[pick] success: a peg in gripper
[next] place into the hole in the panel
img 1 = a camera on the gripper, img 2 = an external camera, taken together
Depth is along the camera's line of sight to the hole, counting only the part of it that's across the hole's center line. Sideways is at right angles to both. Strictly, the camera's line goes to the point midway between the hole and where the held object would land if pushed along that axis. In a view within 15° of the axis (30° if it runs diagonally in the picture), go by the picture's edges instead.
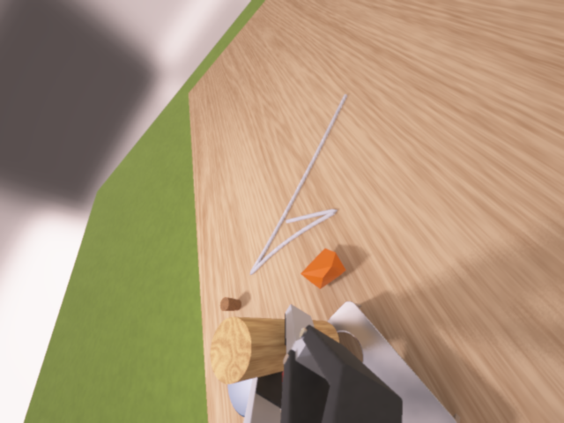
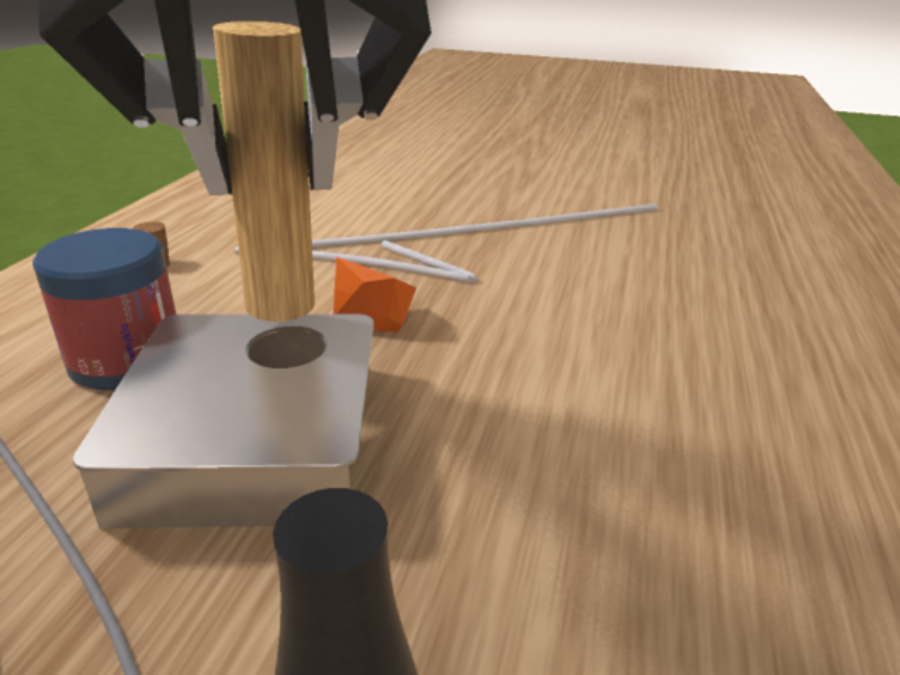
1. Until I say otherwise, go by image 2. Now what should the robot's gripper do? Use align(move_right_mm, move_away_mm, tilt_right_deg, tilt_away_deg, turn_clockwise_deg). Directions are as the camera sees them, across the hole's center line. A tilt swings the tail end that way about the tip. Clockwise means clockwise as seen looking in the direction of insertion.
align(0.6, -18.1, -2, 1, 0)
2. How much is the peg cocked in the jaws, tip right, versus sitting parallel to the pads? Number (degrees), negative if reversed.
-1.8
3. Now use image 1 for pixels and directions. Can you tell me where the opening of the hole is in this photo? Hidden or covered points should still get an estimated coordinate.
[344, 352]
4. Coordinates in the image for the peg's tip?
[323, 339]
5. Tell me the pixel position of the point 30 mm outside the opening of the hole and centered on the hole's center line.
[329, 356]
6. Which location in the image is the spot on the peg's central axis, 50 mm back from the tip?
[294, 342]
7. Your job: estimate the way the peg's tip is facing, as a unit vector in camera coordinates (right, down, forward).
[0.56, 0.38, 0.73]
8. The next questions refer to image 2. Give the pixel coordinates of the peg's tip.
[280, 304]
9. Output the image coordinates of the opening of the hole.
[286, 346]
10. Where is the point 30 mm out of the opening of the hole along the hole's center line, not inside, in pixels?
[279, 287]
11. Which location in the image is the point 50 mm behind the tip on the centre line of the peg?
[271, 202]
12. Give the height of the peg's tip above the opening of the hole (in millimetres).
12.0 mm
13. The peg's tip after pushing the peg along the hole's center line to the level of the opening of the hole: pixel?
[283, 326]
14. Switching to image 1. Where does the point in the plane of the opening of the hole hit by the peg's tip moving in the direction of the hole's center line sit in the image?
[328, 338]
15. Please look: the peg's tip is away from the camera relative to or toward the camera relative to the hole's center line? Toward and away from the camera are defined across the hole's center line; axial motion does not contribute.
Away
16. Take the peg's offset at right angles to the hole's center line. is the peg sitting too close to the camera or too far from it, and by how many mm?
too far from the camera, 12.4 mm
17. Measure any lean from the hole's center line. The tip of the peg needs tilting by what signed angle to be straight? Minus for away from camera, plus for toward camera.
+2.2°
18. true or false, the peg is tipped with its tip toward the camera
false
